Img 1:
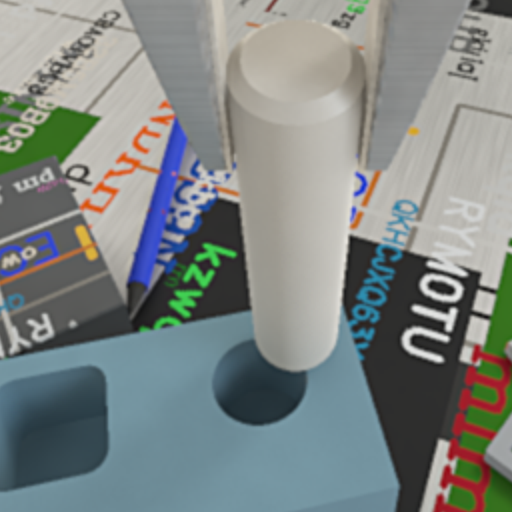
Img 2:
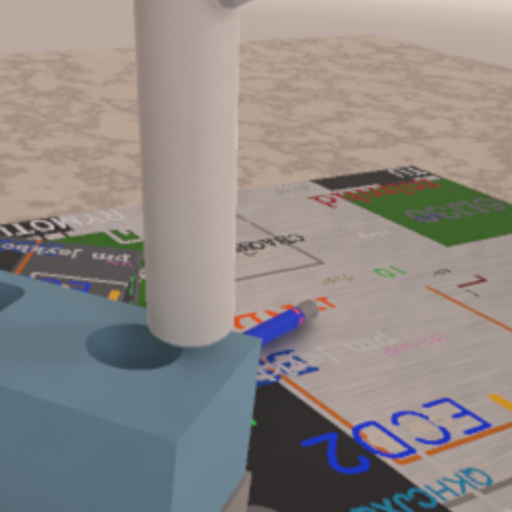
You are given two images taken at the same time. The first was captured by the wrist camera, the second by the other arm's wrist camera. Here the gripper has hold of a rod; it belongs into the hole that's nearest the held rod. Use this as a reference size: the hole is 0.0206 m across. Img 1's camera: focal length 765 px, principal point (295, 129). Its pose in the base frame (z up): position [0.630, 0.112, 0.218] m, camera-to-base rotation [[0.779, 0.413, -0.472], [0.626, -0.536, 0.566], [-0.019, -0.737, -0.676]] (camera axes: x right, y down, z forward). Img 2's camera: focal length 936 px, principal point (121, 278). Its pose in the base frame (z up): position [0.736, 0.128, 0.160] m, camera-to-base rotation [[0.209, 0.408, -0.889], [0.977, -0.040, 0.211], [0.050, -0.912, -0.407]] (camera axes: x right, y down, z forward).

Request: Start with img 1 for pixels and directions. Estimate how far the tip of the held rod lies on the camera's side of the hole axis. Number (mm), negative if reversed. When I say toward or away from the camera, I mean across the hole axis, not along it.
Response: -8.4
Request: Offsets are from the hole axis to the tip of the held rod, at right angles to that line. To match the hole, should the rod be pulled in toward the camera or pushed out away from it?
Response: Pulled in
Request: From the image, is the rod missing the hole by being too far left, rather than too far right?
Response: No
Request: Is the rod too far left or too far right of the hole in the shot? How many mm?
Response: Right, 8.5 mm
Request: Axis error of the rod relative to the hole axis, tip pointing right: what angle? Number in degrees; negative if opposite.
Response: -0.3
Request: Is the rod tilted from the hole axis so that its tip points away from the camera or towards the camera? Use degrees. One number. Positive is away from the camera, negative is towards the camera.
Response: 10.5
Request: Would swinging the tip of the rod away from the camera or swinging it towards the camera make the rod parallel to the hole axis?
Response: towards
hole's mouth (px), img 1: (259, 380)
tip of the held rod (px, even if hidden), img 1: (295, 333)
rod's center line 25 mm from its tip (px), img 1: (295, 283)
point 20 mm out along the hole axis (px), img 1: (254, 327)
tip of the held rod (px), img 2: (190, 327)
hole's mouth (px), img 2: (134, 345)
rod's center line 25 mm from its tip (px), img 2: (189, 224)
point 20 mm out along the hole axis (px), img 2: (139, 258)
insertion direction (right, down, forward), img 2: [-0.05, 0.91, 0.41]
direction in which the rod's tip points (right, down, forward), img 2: [0.05, 0.84, 0.54]
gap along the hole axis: 3.8 mm
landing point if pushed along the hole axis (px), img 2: (189, 343)
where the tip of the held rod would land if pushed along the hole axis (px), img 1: (296, 342)
